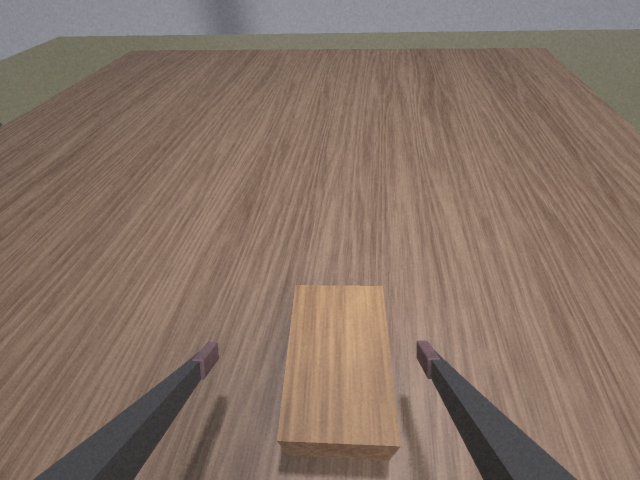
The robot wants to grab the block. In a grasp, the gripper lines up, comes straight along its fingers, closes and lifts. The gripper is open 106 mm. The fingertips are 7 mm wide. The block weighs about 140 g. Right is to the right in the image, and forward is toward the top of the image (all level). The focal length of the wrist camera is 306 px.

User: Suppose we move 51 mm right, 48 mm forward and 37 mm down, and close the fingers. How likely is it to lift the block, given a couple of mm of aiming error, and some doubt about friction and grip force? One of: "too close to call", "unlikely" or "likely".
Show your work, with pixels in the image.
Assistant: Open fingertips: (316, 305) and (463, 304)
Their height above the table: 21 mm
Way in: a finger hits the block at (311, 337).
Answer: unlikely
